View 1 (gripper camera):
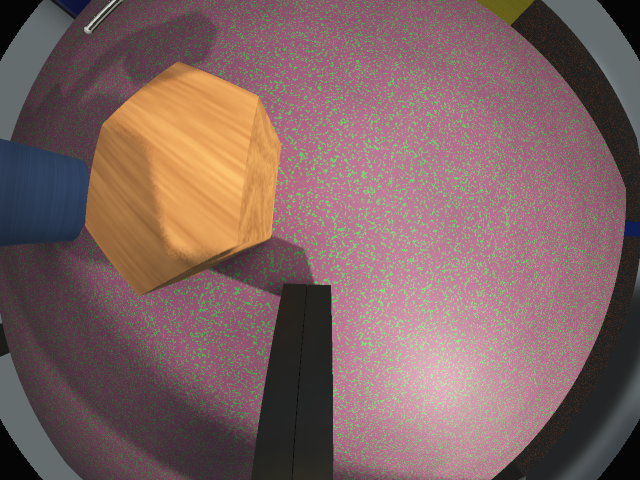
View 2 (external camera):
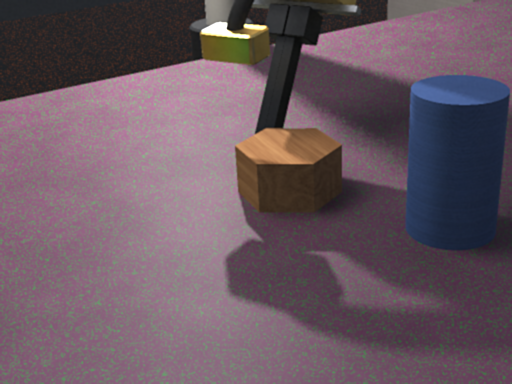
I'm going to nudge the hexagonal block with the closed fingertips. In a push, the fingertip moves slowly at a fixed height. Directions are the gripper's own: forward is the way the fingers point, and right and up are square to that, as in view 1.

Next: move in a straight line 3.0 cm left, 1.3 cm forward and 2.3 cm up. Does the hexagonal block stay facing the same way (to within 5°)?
Yes.

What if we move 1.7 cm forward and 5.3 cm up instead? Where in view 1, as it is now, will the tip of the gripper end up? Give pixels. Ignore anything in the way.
(310, 145)

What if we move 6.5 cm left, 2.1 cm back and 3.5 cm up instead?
(104, 246)
